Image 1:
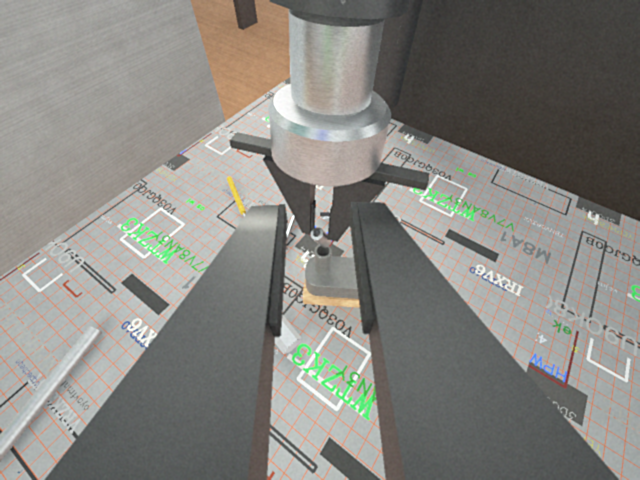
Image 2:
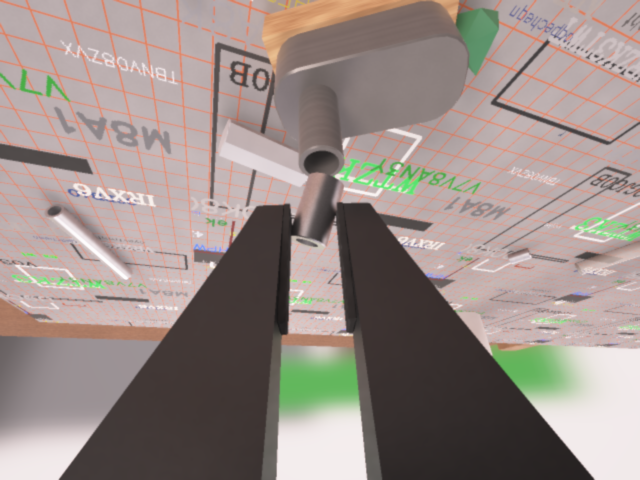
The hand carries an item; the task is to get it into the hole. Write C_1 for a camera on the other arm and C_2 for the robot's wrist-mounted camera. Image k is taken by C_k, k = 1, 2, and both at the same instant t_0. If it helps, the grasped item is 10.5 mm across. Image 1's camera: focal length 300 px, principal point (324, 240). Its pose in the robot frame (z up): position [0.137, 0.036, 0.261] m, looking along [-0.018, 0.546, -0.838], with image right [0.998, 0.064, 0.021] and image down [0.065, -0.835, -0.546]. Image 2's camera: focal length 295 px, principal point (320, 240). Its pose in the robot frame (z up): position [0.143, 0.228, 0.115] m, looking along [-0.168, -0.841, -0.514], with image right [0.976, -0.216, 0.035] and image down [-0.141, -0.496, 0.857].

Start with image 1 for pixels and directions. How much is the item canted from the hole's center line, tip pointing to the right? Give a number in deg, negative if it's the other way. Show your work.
Tip at (325, 241)
10 mm back along its center line: (320, 237)
If it were straight, that would be at (325, 234)
The difference has a component of 4.9 px to the left
At about 1.29 px/mm, that's 4.9 / 1.29 = 3.8 mm
Its back end leans asin(3.8 / 10) = 22° that way, so its tip points to the right
So: 22

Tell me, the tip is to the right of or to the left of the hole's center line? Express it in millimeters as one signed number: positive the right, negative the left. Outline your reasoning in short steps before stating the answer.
Tip at (325, 241), hole at (323, 250)
Gap along the axis ≈ 10.2 mm
Pushed straight in, it lands at (325, 248)
Its miss has a component of 2.0 px to the right
Scale that way ≈ 1.21 px/mm
Offset = 2.0 / 1.21 = 1.7 mm
So: 1.7

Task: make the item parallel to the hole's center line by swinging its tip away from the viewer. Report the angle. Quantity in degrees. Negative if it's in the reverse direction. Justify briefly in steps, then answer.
Tip at (325, 241)
10 mm back along its center line: (320, 237)
If it were straight, that would be at (325, 234)
The difference has a component of 2.1 px toward the viewer
At about 1.07 px/mm, that's 2.1 / 1.07 = 2.0 mm
Its back end leans asin(2.0 / 10) = 12° that way, so its tip points away from the viewer
So: -12

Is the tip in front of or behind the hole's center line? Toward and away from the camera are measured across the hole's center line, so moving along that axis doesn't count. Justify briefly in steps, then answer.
Image 1: tip at (325, 241), hole at (323, 250)
Image 2: tip at (326, 182), hole at (321, 164)
Let g be the gap along the axis, d the offset away from image 1's camera, and s the offset to the right in image 1
s ≈ 1.6 mm
In image 1 it looks 7.6 mm out along the axis: 0.52 g + 0.86 d - 0.01 s = 7.6
In image 2 it looks 5.0 mm out along the axis: 0.7 g - 0.7 d - 0.15 s = 5.0
Solving: g = 10.2 mm, d = 2.7 mm
So: behind

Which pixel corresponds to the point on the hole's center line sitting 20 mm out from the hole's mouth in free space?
(323, 237)

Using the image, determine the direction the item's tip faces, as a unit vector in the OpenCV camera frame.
[0.37, 0.34, 0.86]

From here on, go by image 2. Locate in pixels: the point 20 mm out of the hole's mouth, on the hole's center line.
(324, 218)

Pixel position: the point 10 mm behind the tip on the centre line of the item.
(315, 215)

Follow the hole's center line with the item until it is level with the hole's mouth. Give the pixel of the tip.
(324, 156)

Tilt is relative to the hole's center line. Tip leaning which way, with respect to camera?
Toward the camera.
